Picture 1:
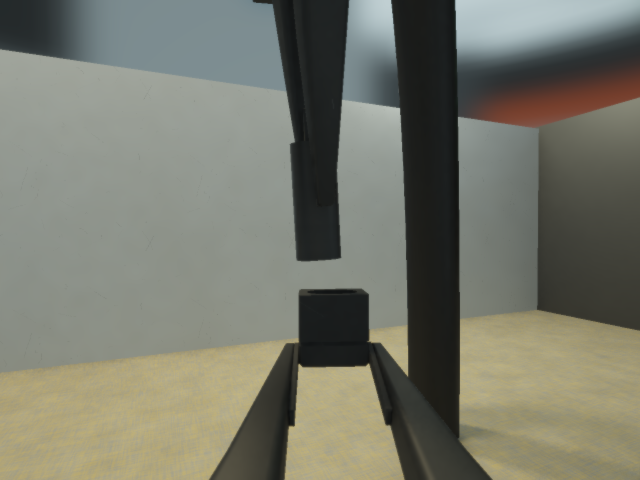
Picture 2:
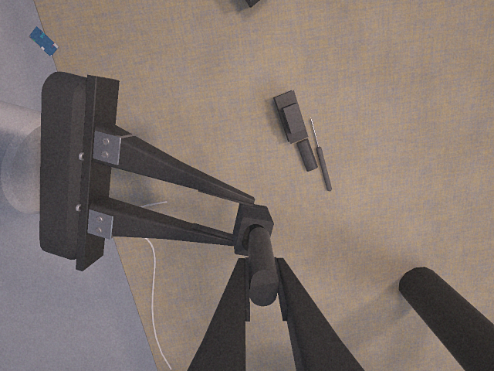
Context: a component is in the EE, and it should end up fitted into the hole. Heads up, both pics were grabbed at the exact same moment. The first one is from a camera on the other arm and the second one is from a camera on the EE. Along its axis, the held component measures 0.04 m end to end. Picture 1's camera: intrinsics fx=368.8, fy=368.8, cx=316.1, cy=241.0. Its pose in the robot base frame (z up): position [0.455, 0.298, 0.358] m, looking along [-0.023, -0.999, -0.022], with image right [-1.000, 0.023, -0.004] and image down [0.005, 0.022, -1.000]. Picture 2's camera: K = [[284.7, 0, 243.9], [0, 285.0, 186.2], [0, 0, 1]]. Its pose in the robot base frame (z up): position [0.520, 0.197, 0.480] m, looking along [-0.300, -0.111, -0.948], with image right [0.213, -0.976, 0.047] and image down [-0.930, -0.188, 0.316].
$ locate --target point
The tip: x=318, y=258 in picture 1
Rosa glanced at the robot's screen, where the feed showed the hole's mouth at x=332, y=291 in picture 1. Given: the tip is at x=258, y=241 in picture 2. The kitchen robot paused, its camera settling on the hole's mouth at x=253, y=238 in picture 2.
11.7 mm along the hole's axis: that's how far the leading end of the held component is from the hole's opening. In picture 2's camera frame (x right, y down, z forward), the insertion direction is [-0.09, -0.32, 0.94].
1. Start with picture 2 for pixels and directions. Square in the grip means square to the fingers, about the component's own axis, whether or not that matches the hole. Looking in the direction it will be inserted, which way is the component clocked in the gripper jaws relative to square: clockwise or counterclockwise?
Clockwise

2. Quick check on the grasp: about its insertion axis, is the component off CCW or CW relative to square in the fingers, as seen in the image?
CW
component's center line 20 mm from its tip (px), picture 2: x=261, y=261

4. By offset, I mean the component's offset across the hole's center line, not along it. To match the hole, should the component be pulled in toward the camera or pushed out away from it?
Pushed out

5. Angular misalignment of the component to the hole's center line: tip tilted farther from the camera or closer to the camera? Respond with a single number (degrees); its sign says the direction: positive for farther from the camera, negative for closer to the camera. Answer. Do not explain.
5

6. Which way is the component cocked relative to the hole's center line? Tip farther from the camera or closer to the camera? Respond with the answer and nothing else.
farther
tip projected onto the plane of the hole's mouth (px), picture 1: x=319, y=291
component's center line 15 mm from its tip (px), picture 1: x=316, y=216
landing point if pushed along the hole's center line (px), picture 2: x=256, y=231

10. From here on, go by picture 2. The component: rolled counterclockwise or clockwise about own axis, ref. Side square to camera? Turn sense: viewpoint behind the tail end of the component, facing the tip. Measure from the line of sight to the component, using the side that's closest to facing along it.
clockwise
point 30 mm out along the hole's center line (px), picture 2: x=261, y=270

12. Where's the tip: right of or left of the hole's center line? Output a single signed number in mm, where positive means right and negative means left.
2.1

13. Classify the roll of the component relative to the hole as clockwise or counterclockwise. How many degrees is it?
7° counterclockwise

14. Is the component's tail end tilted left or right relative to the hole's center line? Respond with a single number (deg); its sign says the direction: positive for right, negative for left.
-4

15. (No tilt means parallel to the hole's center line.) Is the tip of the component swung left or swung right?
It's swung right.
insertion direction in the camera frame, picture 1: [0.01, 1.00, -0.02]
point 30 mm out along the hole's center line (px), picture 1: x=331, y=206
